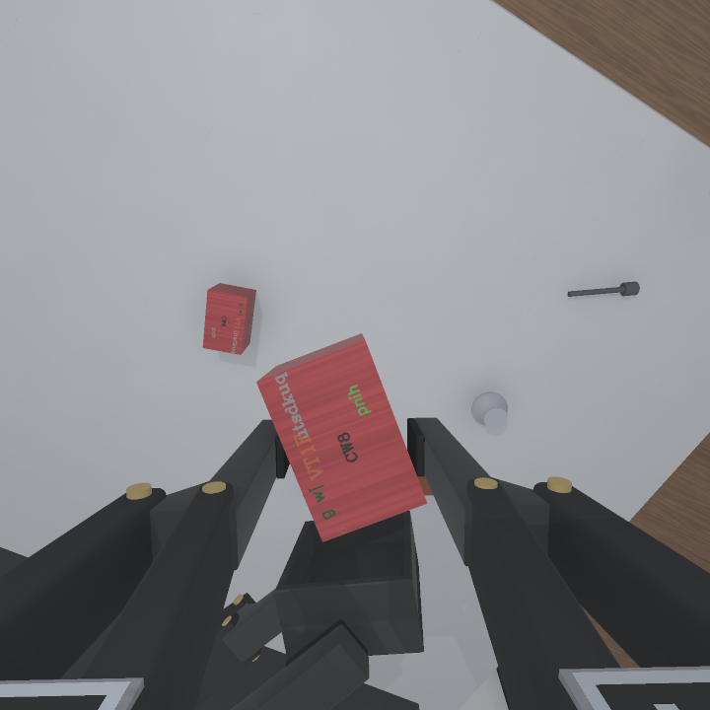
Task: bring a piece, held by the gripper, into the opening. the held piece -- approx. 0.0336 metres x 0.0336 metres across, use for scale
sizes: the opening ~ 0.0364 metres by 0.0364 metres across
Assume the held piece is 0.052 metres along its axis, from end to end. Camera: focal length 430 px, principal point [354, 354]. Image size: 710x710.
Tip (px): [372, 498]
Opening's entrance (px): [350, 545]
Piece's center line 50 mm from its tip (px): [317, 361]
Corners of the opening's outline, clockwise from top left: [309, 523], [403, 513], [403, 575], [283, 585]
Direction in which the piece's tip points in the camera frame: [0.36, 0.93, 0.11]
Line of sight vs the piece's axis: 66°
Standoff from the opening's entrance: 14.2 mm
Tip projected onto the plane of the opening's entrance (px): [378, 537]

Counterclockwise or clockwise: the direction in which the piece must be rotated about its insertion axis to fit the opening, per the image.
clockwise

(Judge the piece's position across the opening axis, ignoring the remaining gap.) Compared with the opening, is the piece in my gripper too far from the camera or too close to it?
It's too far from the camera.

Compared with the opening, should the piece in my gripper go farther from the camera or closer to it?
It should go closer to the camera.

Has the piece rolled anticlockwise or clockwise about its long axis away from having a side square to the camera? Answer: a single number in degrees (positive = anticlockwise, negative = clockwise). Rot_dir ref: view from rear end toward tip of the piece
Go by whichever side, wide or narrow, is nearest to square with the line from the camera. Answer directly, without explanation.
-7

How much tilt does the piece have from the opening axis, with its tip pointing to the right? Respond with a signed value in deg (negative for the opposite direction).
11
